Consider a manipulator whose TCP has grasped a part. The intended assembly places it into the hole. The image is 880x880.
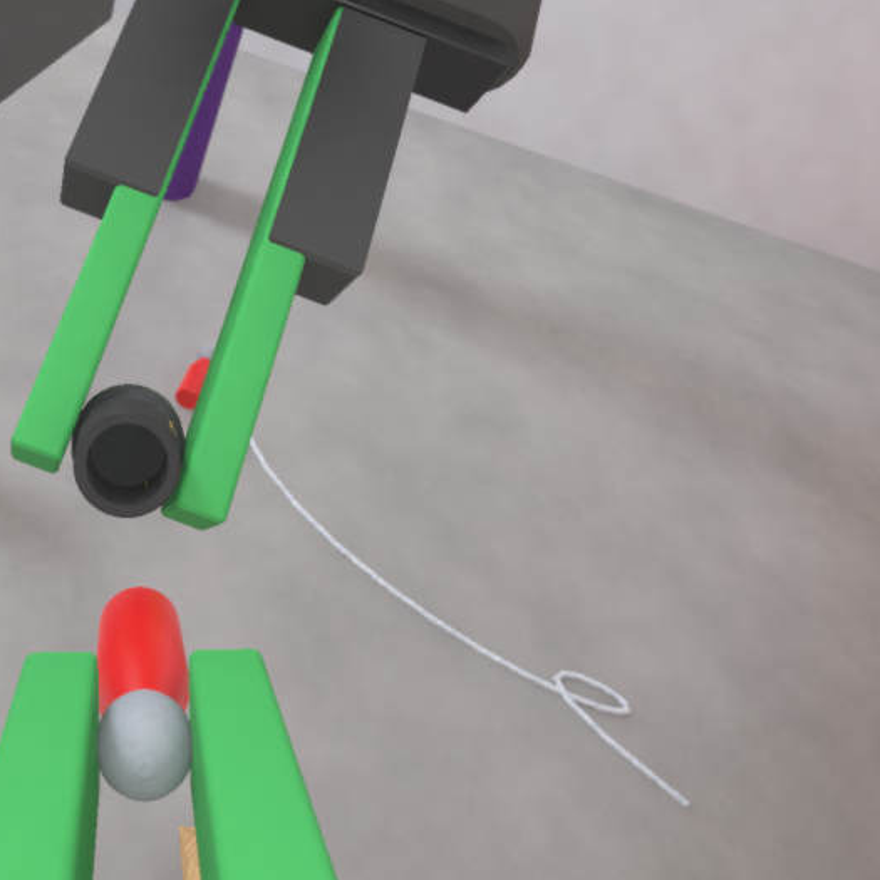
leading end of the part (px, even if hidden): [139, 626]
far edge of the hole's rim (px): [126, 505]
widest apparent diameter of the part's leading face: 76 px
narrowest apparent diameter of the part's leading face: 74 px
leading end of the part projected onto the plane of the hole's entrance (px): [139, 625]
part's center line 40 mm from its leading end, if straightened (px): [140, 762]
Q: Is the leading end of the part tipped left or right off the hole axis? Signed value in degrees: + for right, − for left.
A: -1
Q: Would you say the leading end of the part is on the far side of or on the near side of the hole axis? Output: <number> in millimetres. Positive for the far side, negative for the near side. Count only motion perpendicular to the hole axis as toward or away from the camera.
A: 27
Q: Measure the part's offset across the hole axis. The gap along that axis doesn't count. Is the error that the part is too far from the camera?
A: Yes
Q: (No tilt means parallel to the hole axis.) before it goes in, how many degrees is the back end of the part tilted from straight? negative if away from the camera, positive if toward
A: +2°
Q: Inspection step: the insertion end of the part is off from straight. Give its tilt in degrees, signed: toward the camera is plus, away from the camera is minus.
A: -2°
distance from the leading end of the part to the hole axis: 27 mm
